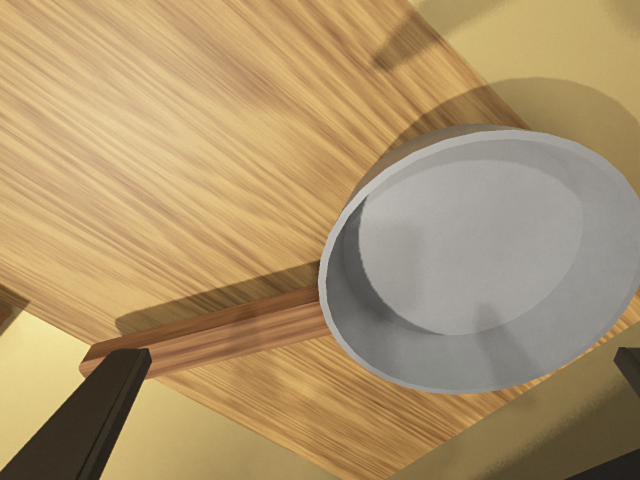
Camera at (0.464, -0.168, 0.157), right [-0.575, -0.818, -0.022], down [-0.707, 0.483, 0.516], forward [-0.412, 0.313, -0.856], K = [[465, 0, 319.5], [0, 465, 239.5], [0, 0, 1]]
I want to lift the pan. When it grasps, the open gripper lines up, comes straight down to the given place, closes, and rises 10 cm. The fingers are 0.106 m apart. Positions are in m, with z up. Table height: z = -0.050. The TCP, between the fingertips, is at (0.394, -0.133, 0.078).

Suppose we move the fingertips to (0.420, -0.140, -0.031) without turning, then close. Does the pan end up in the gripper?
No

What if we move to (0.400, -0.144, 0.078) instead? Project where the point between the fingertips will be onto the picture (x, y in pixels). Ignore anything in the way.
(409, 317)

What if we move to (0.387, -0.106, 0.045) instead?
(308, 324)
